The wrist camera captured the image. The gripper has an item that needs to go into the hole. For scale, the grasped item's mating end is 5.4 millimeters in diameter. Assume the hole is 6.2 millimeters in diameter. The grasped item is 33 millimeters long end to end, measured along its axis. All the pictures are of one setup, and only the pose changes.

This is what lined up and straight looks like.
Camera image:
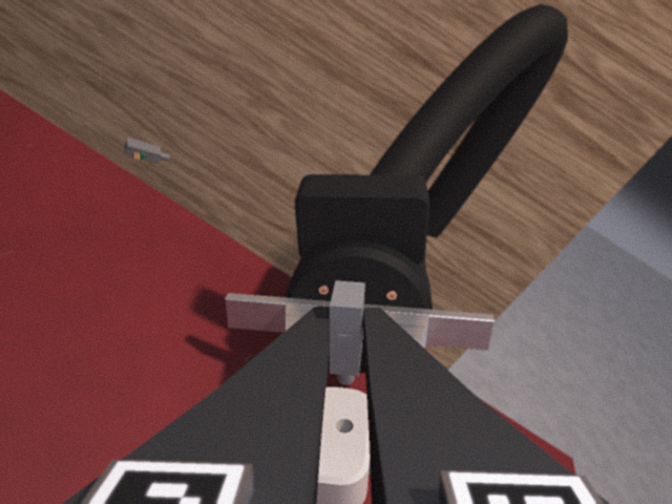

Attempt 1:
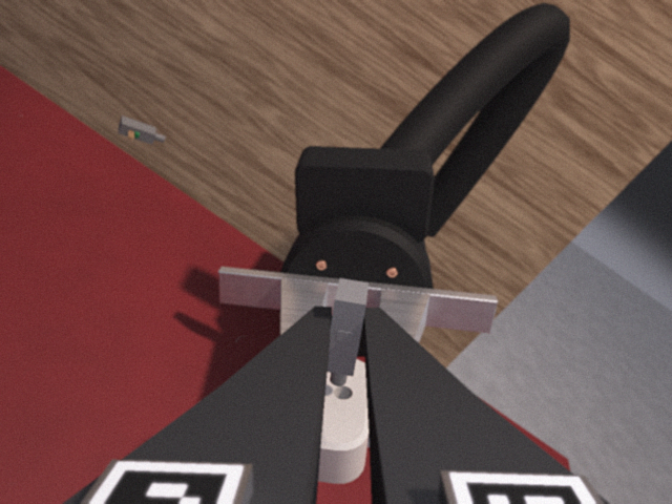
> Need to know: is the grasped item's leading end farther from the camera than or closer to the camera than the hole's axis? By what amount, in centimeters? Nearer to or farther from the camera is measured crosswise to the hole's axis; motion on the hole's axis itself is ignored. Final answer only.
0.0 cm
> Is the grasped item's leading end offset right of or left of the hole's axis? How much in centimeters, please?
0.2 cm left
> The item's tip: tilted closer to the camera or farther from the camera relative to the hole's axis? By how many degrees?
3° closer
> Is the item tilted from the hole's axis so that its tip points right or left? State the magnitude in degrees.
4° left
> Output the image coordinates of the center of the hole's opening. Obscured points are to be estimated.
x=343, y=392
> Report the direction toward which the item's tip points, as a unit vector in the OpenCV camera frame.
[-0.12, 0.89, 0.43]
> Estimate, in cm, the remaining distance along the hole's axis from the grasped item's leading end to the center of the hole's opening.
0.5 cm

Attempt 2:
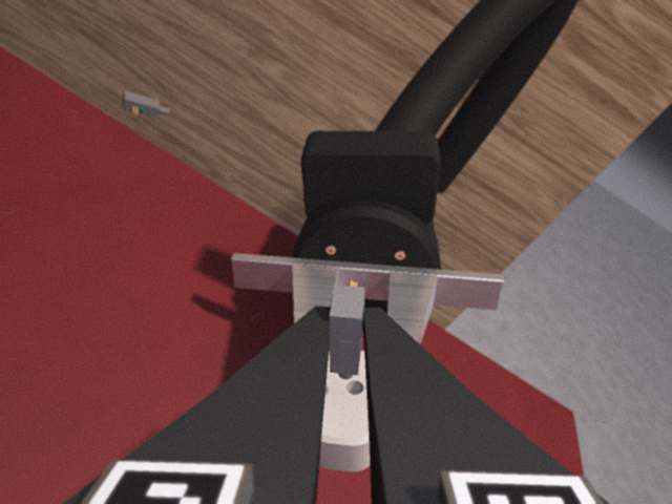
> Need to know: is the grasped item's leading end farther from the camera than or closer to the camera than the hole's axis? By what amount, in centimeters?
0.3 cm closer
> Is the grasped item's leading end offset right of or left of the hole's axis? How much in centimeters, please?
0.3 cm left
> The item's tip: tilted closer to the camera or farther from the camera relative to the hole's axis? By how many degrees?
4° farther
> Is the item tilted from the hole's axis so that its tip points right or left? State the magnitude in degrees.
0°
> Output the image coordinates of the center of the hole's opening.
x=355, y=387
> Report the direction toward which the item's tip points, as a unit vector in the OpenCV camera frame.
[-0.01, 0.77, 0.63]
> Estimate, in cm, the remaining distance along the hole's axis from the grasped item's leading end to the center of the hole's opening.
1.0 cm

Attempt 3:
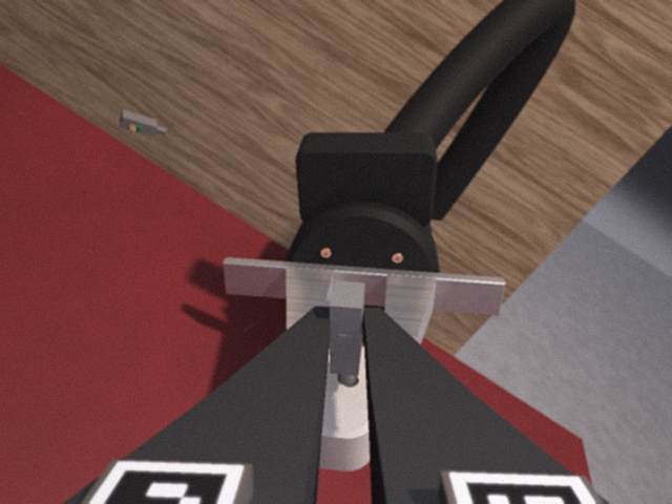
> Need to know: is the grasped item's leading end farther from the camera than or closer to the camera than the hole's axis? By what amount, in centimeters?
0.0 cm
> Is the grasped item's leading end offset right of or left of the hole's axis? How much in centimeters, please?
0.1 cm left
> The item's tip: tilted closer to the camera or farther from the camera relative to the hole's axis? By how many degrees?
0°
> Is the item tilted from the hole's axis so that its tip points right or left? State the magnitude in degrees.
0°
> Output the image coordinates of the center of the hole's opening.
x=349, y=380
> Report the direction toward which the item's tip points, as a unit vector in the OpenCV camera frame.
[-0.01, 0.86, 0.50]
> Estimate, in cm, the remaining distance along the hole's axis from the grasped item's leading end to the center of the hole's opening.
0.0 cm

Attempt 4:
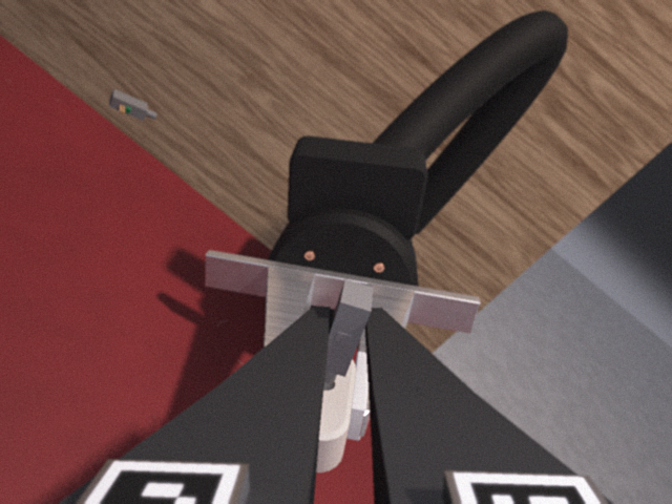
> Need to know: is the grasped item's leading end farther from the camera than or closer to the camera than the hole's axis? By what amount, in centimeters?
0.2 cm closer
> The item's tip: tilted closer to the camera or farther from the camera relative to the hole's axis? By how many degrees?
1° closer
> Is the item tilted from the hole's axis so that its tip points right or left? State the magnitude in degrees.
8° left
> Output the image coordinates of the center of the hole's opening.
x=326, y=383
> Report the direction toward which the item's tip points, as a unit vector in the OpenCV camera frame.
[-0.27, 0.84, 0.47]
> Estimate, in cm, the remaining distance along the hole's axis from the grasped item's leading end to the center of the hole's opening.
0.4 cm

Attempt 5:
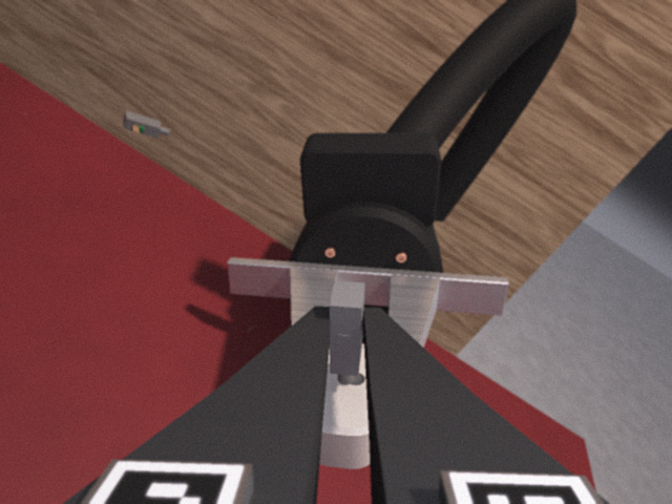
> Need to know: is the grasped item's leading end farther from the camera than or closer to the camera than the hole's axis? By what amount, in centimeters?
0.1 cm closer
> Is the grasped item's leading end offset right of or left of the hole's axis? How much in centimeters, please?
0.3 cm left
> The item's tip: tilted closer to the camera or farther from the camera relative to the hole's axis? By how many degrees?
0°
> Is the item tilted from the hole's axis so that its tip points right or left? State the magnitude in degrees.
0°
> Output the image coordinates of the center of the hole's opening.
x=355, y=378
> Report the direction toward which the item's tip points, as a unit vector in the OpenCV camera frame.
[-0.01, 0.87, 0.50]
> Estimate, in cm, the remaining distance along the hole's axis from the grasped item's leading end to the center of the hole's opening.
0.0 cm
